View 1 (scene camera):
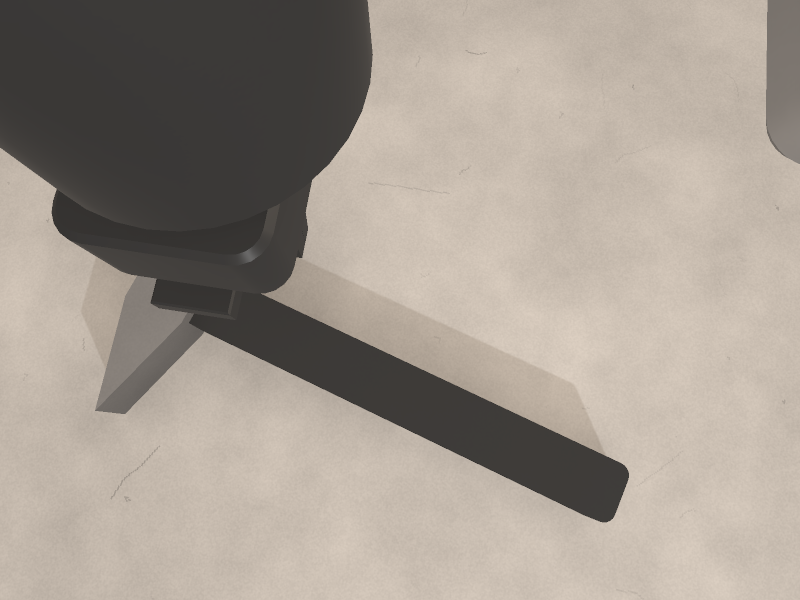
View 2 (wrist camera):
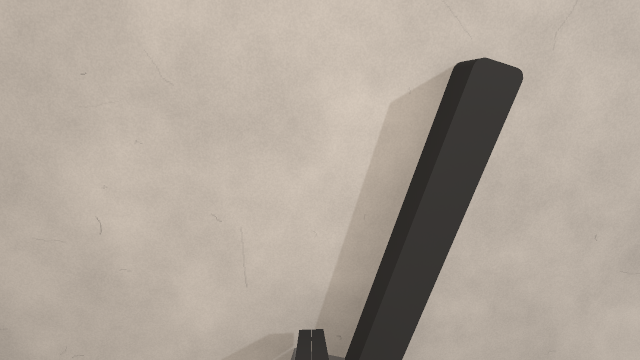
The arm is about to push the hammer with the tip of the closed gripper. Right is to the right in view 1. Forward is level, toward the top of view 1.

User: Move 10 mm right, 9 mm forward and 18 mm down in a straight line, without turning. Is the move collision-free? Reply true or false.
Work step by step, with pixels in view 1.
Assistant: Path of the gripper's tip: (295, 242) to (331, 236)
Height above the table: 8 mm to -10 mm
After 11 mm, a finger hits the table at (318, 251).
Answer: false
